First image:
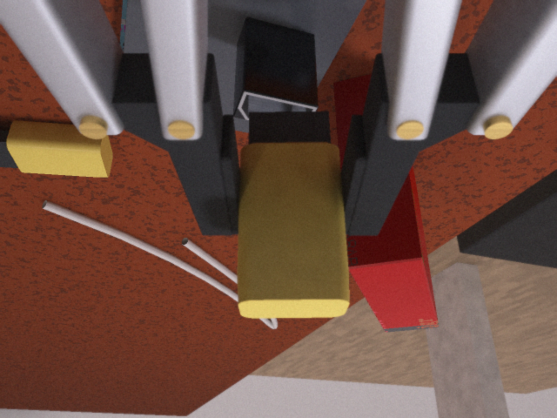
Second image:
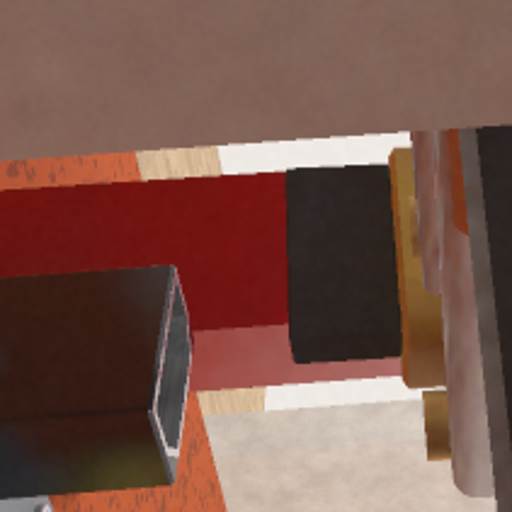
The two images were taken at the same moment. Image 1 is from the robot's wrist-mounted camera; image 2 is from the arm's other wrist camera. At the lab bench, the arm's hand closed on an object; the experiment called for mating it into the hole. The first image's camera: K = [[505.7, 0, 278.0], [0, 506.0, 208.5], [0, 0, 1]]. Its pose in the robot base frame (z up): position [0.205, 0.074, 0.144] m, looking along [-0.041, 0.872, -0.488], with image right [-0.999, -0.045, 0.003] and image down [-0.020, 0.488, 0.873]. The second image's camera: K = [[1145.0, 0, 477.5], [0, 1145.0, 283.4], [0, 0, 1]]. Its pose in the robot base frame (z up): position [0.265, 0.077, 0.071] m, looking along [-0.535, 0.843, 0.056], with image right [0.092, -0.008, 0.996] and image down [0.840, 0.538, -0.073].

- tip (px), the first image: [288, 122]
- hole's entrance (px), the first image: [275, 112]
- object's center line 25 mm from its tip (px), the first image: [290, 206]
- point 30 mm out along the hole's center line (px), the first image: [275, 198]
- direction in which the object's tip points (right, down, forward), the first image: [-0.01, -0.89, 0.45]
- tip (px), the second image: [290, 274]
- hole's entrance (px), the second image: [175, 371]
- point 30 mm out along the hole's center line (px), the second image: [438, 351]
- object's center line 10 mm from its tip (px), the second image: [385, 268]
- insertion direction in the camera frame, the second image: [-1.00, 0.07, -0.06]
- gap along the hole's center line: 14.9 mm
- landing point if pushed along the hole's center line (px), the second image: [148, 284]
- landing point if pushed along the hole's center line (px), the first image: [287, 80]
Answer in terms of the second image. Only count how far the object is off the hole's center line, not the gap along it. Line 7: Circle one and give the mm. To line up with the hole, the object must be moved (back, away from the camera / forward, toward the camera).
Back, away from the camera, 10.3 mm
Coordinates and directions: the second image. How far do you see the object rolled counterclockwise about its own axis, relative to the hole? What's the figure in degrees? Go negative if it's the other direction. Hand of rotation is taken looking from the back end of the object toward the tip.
+18
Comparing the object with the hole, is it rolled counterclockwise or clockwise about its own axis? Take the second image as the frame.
counterclockwise
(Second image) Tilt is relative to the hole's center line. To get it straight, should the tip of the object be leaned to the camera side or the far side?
Lean it 2° to the far side.
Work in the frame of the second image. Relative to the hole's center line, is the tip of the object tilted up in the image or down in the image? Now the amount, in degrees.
1 deg up
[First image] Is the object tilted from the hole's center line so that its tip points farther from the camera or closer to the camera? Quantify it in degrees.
3 deg closer
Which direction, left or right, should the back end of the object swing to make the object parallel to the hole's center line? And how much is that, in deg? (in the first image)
1 deg left
